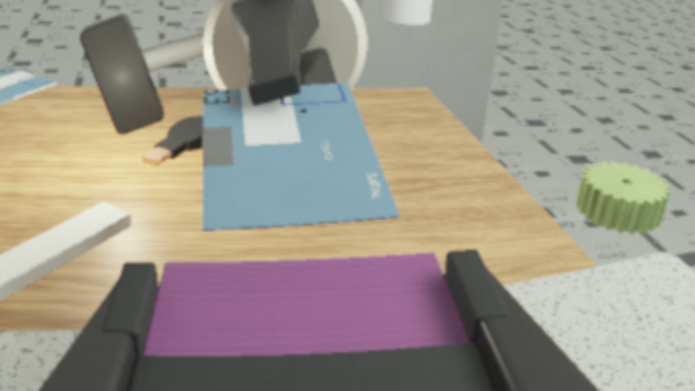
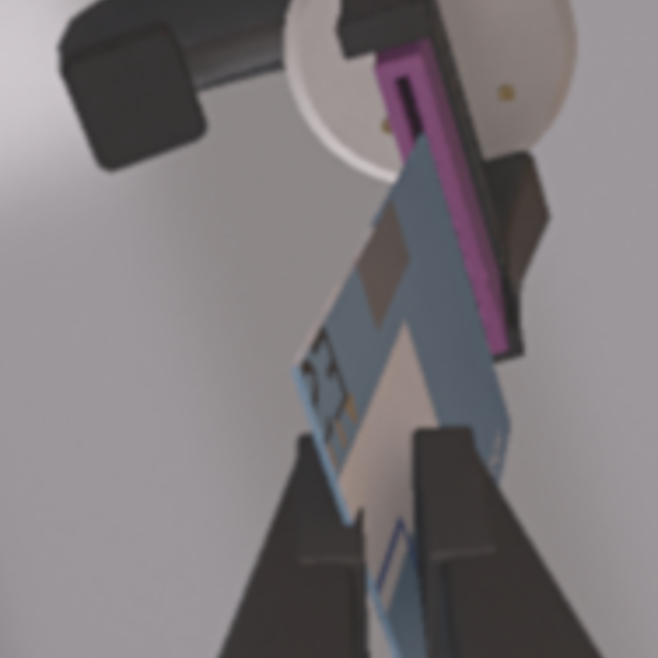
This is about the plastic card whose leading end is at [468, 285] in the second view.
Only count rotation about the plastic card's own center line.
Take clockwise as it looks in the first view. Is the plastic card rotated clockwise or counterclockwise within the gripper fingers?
clockwise
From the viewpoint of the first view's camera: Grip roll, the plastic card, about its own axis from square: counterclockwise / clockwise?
clockwise
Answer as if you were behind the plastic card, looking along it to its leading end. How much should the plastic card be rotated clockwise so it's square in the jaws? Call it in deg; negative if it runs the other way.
15
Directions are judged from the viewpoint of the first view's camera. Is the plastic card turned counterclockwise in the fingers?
no
